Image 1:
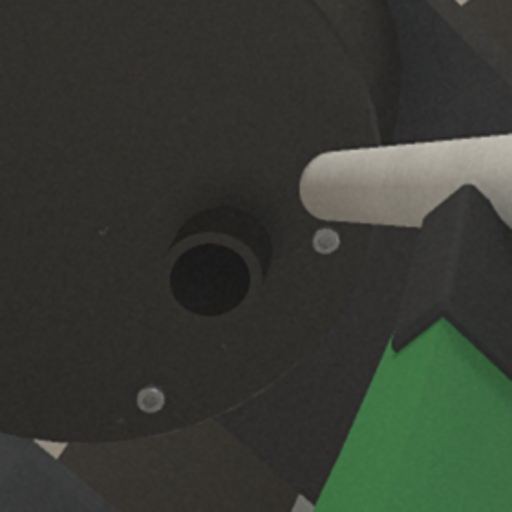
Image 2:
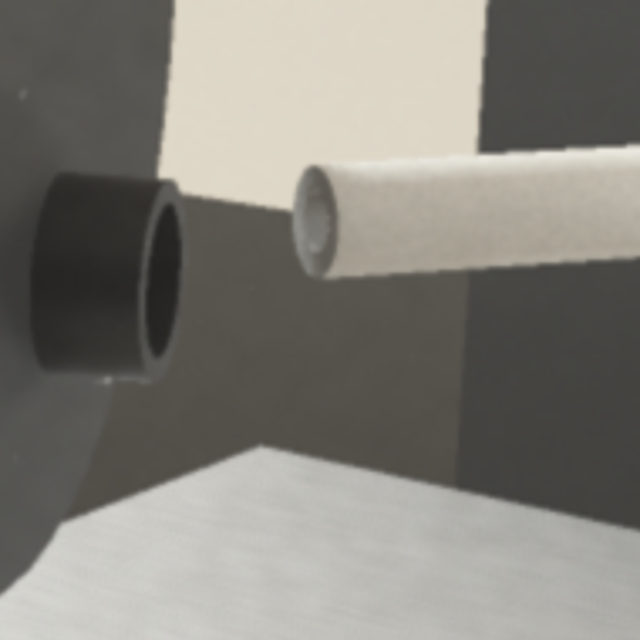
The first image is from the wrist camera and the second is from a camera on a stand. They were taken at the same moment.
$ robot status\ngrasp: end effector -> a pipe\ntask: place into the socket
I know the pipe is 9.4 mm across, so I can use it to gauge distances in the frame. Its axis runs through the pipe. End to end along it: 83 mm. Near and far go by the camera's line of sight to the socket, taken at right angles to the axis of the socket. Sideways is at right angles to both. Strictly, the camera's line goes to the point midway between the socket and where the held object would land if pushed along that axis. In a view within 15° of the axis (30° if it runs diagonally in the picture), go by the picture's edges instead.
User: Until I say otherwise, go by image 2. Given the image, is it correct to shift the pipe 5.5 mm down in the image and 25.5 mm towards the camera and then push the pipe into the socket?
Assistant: Not yet. Swing the pipe's rear end 7° down in the image and 33° towards the camera, pivoting on its tip. Then make that move, and push it straight in.
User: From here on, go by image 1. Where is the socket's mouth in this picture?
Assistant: [210, 280]
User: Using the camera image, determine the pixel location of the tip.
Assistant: [332, 185]
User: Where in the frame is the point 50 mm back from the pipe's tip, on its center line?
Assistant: [472, 184]
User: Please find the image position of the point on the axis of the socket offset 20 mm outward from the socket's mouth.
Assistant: [174, 360]
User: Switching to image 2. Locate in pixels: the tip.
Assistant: [315, 221]
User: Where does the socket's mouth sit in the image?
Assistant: [163, 281]
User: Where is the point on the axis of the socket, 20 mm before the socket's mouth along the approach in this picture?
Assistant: [431, 301]
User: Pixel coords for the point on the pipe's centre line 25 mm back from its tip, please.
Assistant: [586, 205]
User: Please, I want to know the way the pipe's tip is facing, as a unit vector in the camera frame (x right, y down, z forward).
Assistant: [-0.97, 0.08, -0.25]
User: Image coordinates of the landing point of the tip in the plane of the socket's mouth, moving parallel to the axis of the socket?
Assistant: [234, 216]
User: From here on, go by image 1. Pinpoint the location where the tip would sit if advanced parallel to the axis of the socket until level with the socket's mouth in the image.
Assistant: [337, 165]
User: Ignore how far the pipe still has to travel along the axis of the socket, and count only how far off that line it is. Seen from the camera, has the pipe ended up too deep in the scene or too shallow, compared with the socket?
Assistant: Too shallow
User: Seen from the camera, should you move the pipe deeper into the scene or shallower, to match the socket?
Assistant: Deeper
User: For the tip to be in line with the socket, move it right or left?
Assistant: left
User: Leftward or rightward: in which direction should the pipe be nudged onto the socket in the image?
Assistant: Leftward
